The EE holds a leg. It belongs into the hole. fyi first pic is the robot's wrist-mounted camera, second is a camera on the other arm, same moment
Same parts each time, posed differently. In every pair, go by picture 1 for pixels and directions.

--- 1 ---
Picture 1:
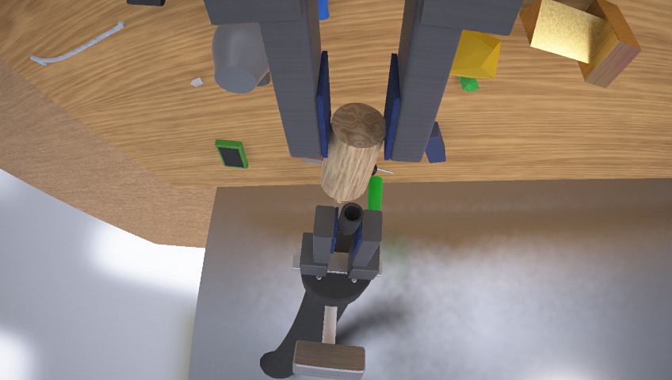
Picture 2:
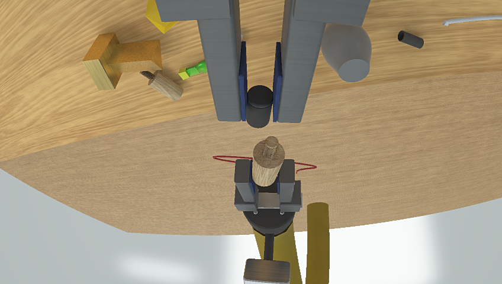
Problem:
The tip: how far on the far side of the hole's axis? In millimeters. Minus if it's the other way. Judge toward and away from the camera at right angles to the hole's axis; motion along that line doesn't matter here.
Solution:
-4.5

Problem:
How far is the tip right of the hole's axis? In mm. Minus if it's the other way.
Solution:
-10.9

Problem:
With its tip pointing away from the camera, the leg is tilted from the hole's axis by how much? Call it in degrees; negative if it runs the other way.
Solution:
0

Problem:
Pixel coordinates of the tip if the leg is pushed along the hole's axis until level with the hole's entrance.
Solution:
(334, 213)

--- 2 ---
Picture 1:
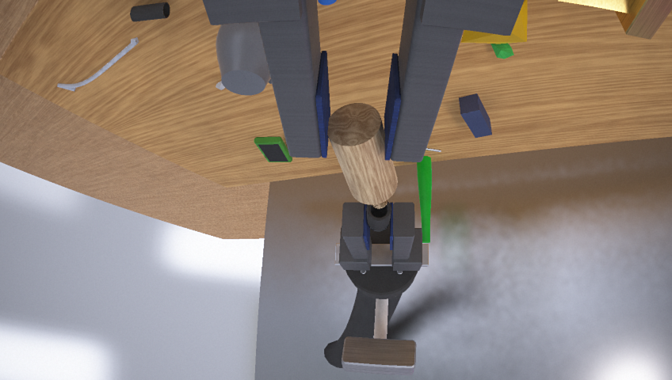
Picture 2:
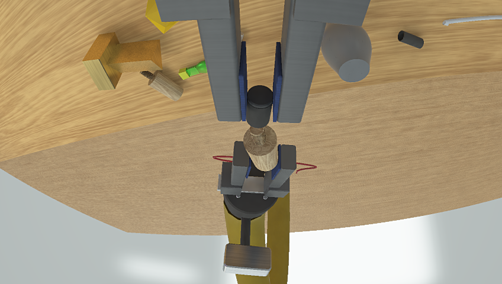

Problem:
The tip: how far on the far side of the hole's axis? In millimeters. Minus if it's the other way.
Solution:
0.0

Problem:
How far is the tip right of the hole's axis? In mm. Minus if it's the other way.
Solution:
0.0

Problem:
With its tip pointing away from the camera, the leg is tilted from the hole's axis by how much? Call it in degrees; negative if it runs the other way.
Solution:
-6

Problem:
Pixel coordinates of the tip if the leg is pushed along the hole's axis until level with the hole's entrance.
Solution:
(379, 208)

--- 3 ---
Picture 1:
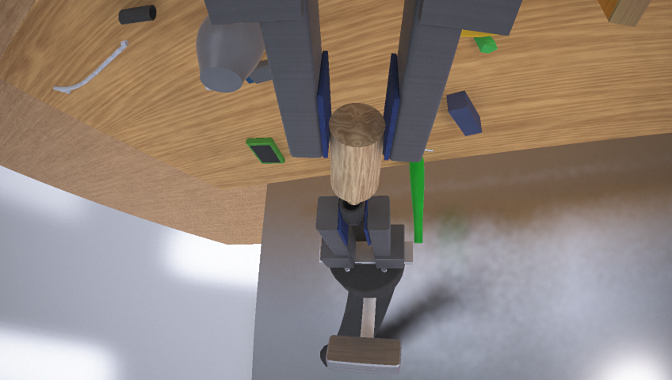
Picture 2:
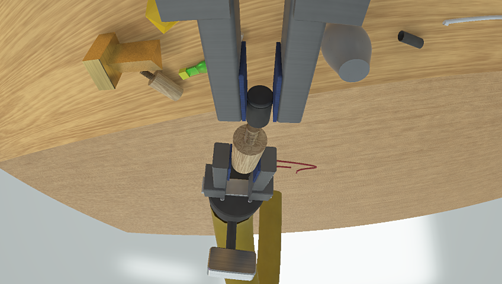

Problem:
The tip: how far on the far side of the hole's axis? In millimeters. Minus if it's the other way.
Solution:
-1.3

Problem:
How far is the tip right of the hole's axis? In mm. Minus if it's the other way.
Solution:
1.9

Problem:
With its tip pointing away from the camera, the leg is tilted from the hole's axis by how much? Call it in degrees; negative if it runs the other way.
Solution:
-3

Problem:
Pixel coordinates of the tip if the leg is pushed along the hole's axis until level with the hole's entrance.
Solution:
(354, 203)

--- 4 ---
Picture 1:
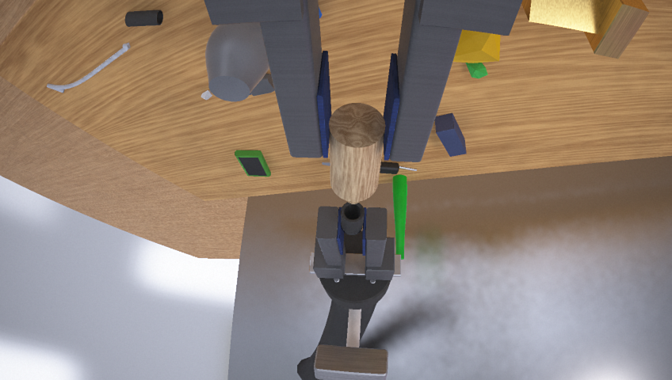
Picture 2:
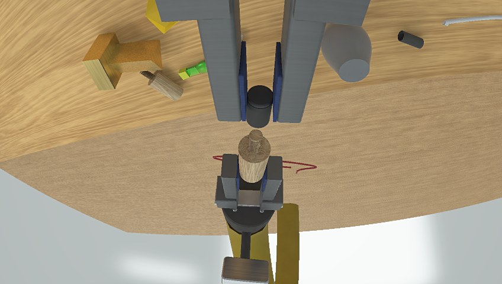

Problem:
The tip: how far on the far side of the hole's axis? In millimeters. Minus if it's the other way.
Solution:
0.0

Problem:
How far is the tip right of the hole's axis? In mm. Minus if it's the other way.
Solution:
0.0

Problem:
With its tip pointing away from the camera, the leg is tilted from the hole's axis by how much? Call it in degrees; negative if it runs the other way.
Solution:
0

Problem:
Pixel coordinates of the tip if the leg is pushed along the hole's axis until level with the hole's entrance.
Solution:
(352, 211)
